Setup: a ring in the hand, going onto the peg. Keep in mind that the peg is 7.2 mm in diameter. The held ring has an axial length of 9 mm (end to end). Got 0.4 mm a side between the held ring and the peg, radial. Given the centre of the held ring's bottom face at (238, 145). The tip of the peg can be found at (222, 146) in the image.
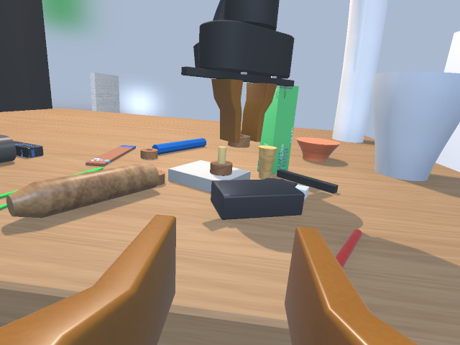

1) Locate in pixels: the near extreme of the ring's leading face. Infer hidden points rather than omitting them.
(238, 147)
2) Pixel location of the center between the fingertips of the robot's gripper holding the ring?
(240, 140)
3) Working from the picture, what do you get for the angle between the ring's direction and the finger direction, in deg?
0°
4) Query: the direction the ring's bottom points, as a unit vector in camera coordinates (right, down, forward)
[-0.07, 0.96, 0.27]
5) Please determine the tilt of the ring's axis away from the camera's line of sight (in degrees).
80°
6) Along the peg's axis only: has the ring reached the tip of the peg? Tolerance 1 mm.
yes
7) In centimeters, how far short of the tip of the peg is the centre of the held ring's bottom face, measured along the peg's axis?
0.01 cm
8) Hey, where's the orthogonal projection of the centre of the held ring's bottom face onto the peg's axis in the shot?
(222, 146)
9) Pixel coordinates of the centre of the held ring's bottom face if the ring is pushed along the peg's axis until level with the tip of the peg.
(238, 145)
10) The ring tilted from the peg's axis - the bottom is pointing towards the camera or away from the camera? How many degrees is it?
0°
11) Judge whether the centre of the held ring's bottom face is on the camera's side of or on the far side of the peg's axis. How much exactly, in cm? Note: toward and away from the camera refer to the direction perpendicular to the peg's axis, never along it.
Hard to tell from this view: somewhere between 0.00 cm and 2.10 cm to the far side. A closer look or another angle would help.
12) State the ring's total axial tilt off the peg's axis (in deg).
0°
